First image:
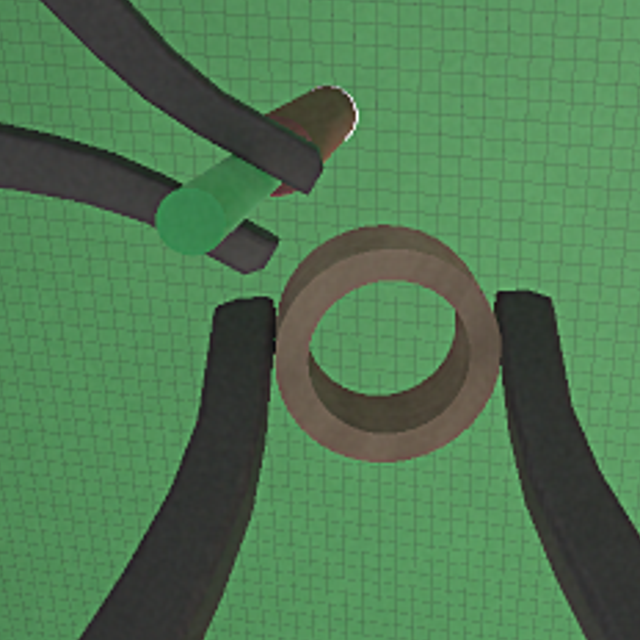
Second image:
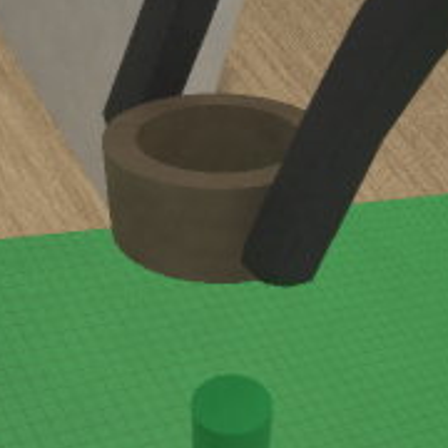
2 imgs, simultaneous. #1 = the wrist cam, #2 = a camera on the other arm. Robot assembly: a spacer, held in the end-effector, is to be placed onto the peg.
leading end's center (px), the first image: (381, 325)
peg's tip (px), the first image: (190, 222)
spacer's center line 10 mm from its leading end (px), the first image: (389, 354)
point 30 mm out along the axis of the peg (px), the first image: (113, 282)
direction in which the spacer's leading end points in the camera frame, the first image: [-0.19, -0.25, 0.95]
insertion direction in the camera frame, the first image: [-0.04, -0.20, 0.98]
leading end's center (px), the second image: (222, 228)
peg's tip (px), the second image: (232, 403)
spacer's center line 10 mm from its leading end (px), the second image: (220, 147)
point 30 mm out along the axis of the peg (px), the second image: (237, 148)
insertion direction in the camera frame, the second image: [-0.09, 0.64, 0.76]
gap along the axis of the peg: 2 mm
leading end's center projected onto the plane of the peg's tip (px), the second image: (222, 242)
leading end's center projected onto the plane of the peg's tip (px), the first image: (383, 320)

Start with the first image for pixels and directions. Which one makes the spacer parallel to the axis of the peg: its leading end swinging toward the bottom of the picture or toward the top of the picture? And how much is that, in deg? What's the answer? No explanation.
down, 3°

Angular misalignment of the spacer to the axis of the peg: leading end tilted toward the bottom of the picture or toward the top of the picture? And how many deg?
up, 3°

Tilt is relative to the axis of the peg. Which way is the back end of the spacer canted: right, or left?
It's canted right.

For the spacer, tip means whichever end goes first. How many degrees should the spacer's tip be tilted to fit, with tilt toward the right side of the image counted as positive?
9°

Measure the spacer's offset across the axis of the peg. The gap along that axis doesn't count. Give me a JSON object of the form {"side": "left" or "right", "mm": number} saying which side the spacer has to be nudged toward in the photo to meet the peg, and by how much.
{"side": "left", "mm": 23}

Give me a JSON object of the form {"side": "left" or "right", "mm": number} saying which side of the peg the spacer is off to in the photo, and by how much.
{"side": "right", "mm": 23}

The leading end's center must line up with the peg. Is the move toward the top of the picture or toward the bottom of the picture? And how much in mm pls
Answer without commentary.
up, 13 mm

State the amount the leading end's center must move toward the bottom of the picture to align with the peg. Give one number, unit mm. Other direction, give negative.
-13
